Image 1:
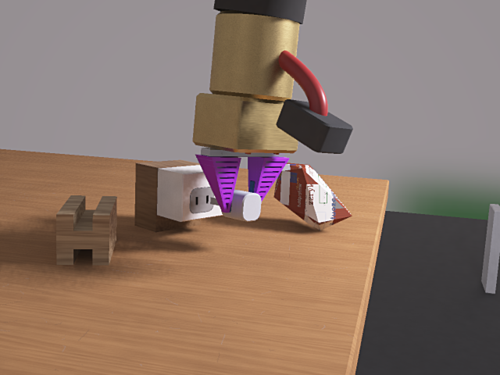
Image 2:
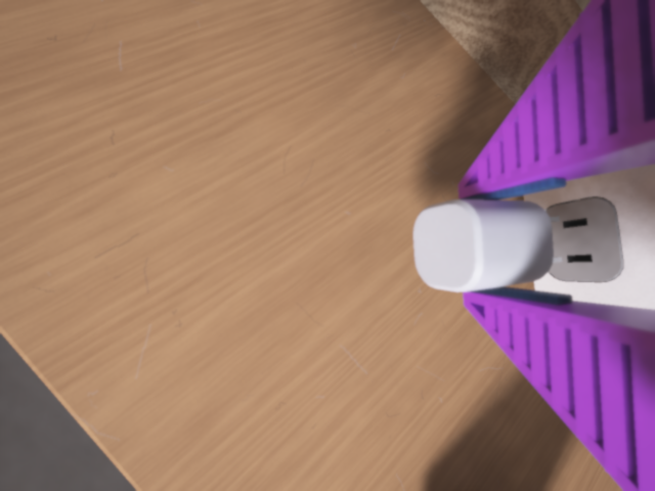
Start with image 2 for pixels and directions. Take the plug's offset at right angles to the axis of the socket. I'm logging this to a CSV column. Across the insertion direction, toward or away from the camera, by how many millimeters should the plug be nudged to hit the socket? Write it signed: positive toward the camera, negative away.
-3.4
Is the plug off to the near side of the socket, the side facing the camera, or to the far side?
near
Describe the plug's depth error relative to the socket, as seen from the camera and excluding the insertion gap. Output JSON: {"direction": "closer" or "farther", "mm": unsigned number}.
{"direction": "closer", "mm": 3.4}
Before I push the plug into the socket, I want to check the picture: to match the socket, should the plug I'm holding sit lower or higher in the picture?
lower
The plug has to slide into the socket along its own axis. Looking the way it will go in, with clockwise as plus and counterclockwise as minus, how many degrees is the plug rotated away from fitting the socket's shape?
+3°
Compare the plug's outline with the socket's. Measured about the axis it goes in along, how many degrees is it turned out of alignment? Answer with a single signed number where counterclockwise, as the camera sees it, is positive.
-3 degrees
